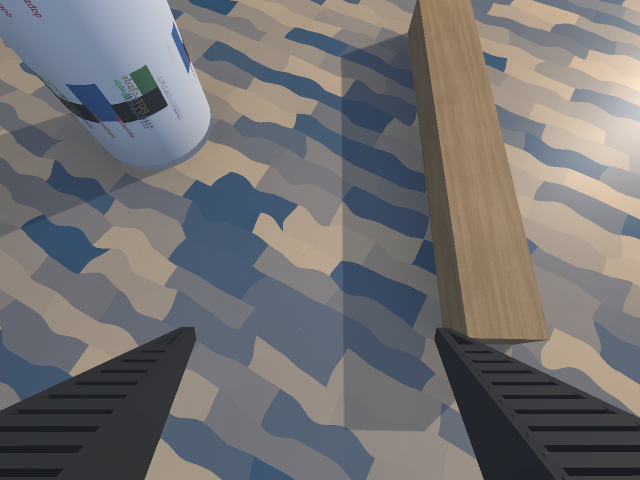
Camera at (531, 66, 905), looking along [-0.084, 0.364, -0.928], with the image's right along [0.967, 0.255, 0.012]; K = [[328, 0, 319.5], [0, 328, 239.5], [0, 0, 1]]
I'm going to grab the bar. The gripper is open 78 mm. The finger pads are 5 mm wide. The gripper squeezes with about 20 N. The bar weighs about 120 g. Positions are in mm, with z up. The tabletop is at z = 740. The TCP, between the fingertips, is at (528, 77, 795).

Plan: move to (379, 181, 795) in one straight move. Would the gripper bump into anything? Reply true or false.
true

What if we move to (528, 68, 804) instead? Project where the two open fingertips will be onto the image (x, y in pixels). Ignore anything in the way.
(171, 363) and (441, 363)

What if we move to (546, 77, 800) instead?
(247, 347) and (500, 348)

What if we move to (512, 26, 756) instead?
(137, 468) and (341, 468)
